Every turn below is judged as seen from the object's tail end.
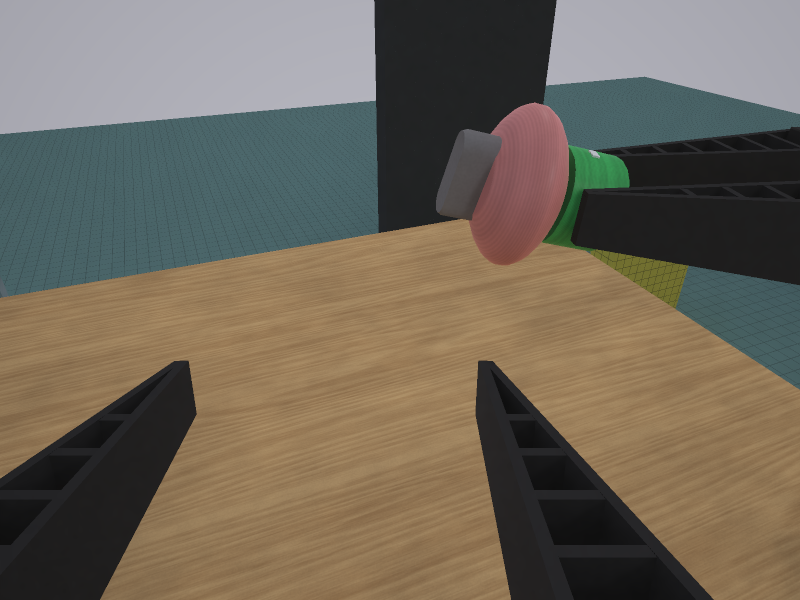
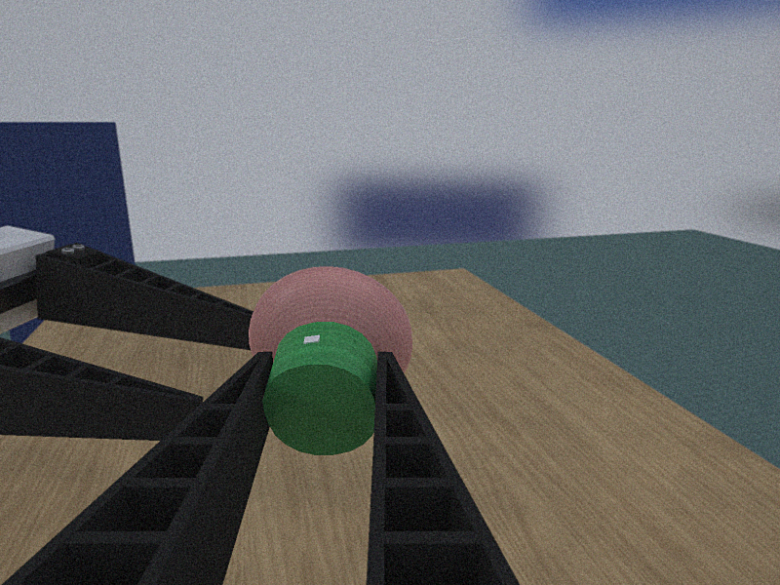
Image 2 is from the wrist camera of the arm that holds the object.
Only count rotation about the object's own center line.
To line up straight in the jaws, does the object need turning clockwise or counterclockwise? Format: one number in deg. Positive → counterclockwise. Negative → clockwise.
-9
